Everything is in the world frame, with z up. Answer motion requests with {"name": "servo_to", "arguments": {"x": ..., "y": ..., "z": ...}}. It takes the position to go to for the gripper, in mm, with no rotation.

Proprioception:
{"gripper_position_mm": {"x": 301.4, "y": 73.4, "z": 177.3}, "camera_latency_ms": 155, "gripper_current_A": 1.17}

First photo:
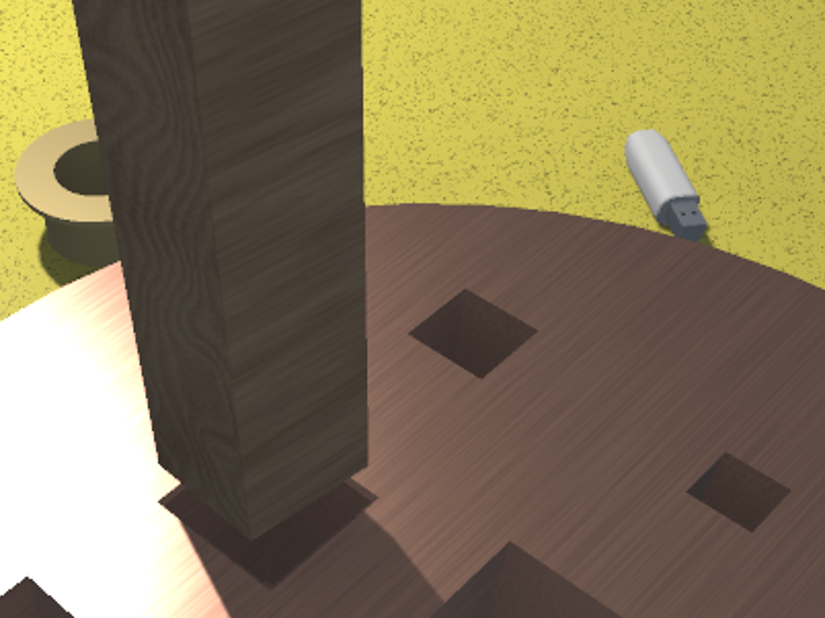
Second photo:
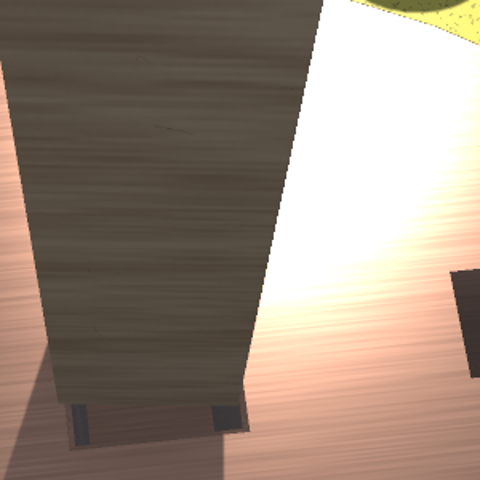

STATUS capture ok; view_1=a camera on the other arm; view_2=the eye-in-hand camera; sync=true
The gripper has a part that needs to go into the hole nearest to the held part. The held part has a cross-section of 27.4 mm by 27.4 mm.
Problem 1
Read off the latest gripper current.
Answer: 1.17 A
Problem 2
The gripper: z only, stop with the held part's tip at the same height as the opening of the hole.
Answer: {"name": "servo_to", "arguments": {"x": 301.4, "y": 73.4, "z": 168.6}}
